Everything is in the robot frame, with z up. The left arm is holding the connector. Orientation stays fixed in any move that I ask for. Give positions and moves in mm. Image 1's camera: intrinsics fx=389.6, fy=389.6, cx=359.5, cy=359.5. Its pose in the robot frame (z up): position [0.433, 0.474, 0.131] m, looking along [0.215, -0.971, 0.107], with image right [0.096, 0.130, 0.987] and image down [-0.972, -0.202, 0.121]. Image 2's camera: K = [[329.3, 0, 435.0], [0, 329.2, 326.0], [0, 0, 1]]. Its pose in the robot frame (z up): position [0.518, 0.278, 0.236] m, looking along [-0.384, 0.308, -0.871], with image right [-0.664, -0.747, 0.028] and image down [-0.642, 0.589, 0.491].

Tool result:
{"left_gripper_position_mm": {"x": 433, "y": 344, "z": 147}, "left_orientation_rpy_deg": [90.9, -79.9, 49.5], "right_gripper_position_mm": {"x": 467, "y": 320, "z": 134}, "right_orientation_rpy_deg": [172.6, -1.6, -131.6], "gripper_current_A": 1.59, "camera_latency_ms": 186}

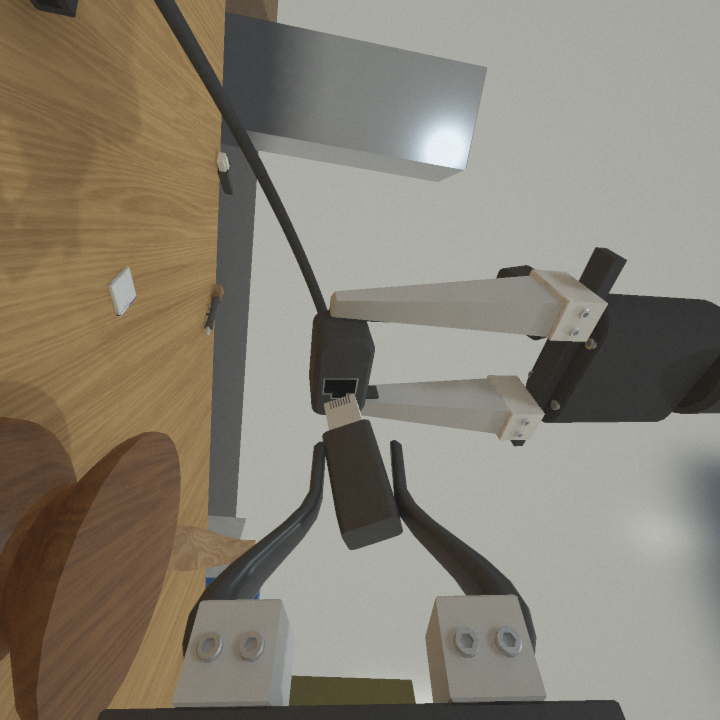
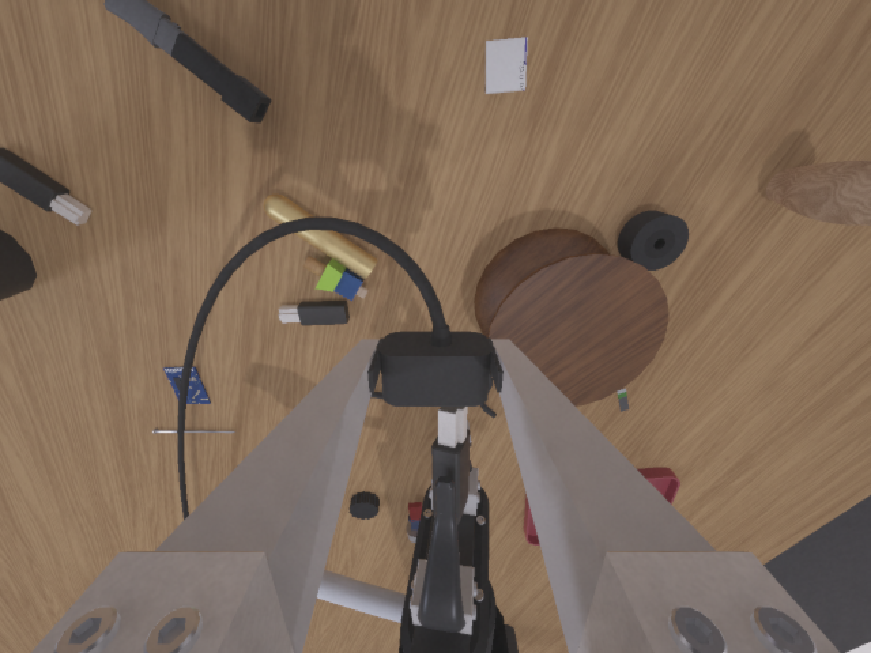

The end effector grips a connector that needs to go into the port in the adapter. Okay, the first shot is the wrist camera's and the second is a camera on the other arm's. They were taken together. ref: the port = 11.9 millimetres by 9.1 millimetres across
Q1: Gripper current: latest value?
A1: 1.59 A

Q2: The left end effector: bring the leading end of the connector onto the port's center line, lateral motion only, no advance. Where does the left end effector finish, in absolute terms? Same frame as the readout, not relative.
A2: {"x": 436, "y": 347, "z": 147}

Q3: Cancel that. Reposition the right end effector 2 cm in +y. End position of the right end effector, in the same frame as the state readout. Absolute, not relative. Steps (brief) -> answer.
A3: Now at {"x": 467, "y": 320, "z": 134}
Move by {"x": 0, "y": 20, "z": 0}
x: 467 + 0 = 467
y: 320 + 20 = 340
z: 134 + 0 = 134
Answer: {"x": 467, "y": 340, "z": 134}
